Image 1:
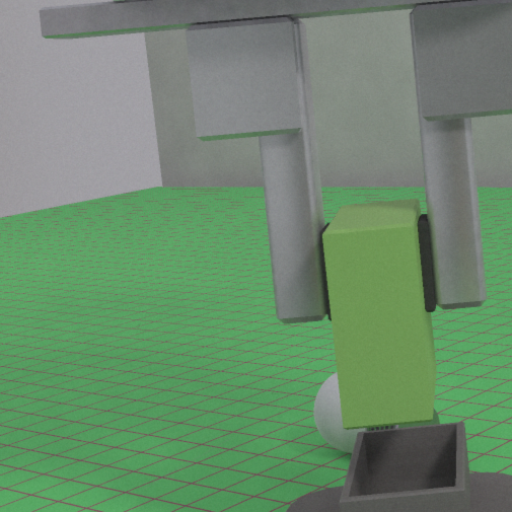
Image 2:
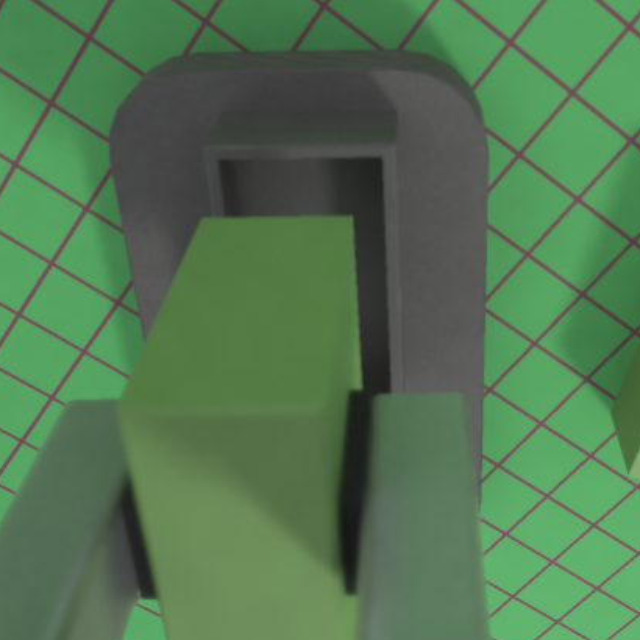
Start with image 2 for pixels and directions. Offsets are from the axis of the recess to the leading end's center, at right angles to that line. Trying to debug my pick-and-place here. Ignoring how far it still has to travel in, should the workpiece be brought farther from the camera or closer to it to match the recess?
Closer
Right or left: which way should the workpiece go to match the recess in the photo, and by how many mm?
Right, 1.3 mm
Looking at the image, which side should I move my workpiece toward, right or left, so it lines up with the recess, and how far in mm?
Right, 1.3 mm
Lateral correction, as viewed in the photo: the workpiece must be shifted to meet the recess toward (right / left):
Right
